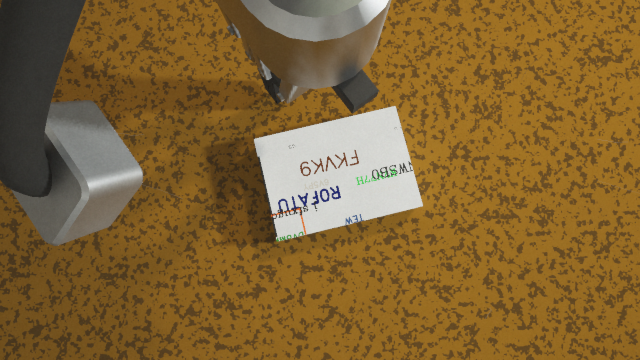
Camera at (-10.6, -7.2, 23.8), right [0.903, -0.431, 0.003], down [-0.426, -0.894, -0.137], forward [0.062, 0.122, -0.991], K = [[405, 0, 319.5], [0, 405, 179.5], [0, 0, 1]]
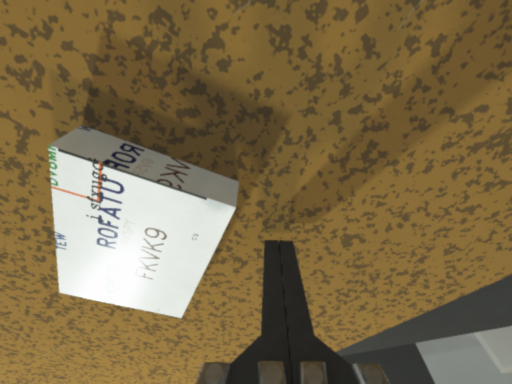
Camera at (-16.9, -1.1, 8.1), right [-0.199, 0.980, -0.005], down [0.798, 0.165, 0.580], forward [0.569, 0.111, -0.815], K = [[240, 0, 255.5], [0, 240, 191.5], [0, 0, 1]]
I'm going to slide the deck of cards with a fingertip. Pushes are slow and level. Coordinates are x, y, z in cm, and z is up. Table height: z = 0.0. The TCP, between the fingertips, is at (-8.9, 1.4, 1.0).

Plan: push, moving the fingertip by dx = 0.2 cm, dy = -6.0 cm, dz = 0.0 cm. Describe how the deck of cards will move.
It slides, and turns counterclockwise by about 25° (seen from above).

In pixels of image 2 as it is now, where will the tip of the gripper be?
(137, 235)

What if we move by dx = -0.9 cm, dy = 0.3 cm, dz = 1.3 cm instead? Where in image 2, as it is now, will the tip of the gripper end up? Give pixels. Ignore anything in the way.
(294, 263)

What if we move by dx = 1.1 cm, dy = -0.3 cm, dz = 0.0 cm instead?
(266, 265)

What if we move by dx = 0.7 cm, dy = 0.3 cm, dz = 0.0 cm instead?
(279, 262)
